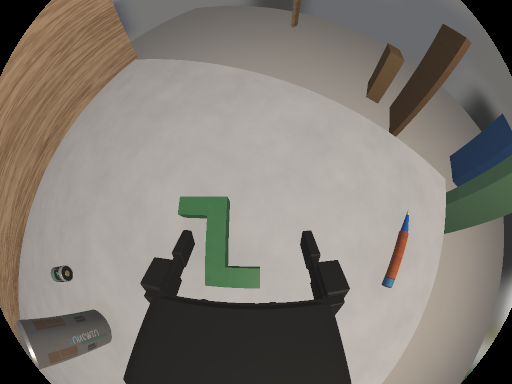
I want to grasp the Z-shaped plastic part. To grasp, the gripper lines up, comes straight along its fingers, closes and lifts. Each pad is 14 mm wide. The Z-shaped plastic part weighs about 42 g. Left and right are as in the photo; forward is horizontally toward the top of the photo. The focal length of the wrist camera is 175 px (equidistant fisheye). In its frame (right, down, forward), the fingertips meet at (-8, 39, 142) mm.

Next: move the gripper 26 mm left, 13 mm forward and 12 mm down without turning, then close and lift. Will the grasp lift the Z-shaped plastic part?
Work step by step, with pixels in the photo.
Open fingertips: (175, 223) and (269, 225)
Their height above the table: 14 mm
Way in: clear.
The fingers overlap it by 11 mm from their tips.
Width at the pads: 17 mm
Once gripped, the pads press on it head-on.
Weight: about 42 g
Center of mass: (217, 241)
The pads can hold that.
Answer: Yes
